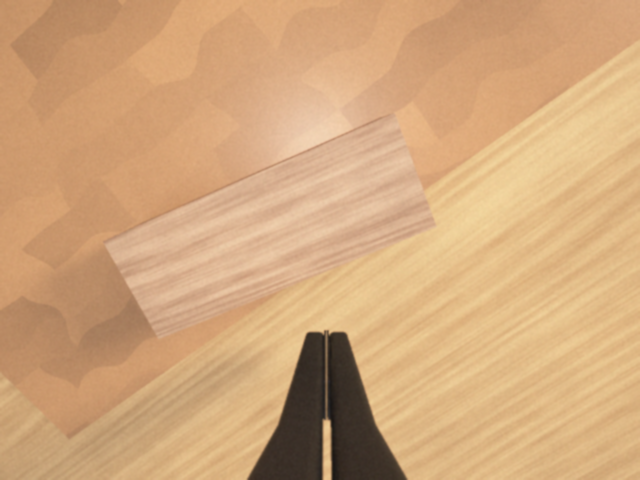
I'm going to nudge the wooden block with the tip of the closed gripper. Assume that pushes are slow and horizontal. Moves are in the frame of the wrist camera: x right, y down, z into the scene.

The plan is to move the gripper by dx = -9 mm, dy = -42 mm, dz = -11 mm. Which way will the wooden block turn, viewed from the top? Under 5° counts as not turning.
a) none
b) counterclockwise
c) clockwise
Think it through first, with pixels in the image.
The push goes from (326, 346) to (301, 233).
In the image, it goes mostly up.
The center of mass is at (274, 223). Projected to the push's height, it's at (271, 227).
The push's line passes right of the center of mass.
Pushing up, right of the center of mass, turns it counterclockwise.
Answer: b
